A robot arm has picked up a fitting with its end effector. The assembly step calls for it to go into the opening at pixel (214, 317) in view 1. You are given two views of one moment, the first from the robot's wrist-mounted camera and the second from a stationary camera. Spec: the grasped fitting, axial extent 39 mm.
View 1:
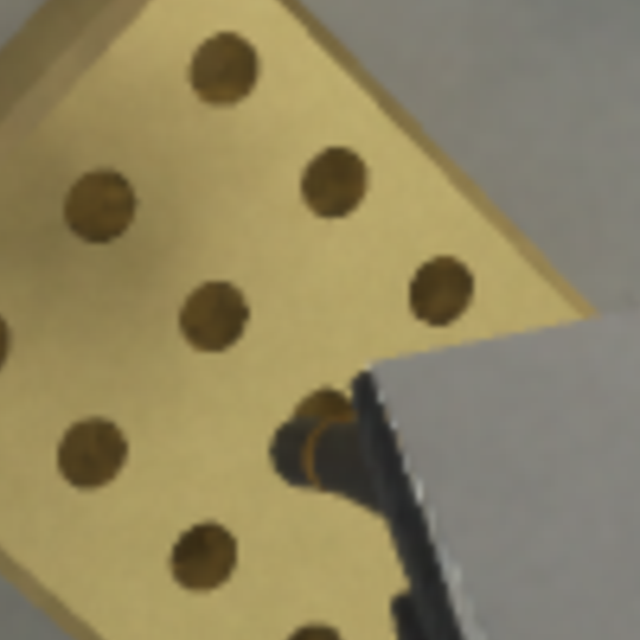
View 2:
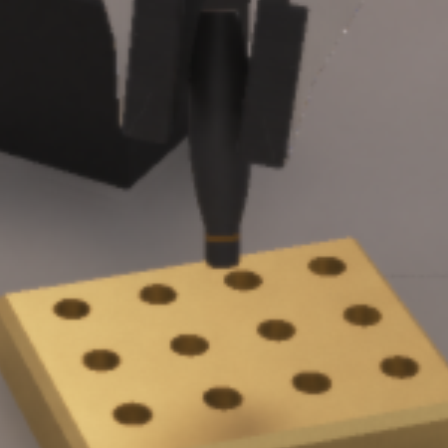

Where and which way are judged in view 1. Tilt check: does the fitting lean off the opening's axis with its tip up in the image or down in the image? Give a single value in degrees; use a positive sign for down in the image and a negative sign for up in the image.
11

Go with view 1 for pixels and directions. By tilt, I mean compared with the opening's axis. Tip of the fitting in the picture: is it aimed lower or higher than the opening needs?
lower

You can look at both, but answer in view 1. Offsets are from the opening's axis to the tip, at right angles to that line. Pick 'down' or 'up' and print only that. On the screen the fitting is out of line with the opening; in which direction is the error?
down

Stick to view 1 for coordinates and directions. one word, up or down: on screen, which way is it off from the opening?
down

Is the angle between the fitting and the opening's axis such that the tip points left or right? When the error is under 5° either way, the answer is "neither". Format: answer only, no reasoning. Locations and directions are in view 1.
left

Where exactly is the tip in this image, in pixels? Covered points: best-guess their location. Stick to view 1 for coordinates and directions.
(292, 450)

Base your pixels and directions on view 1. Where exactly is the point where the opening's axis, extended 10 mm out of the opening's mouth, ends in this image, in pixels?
(265, 354)

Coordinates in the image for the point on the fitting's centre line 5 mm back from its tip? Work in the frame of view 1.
(338, 457)

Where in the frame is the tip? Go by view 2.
(222, 265)

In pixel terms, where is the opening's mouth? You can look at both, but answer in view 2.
(189, 345)

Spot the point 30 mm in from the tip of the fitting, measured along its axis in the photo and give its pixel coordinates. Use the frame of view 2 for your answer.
(219, 71)

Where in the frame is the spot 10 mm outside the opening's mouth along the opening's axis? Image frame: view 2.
(191, 291)

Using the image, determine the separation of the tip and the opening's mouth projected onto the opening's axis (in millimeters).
16.8 mm

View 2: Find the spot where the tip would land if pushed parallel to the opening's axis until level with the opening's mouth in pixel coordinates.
(219, 356)

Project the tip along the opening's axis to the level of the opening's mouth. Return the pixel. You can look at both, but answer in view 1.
(205, 381)

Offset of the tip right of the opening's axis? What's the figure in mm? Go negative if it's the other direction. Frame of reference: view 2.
4.7

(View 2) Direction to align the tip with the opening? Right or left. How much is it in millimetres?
left, 4.7 mm
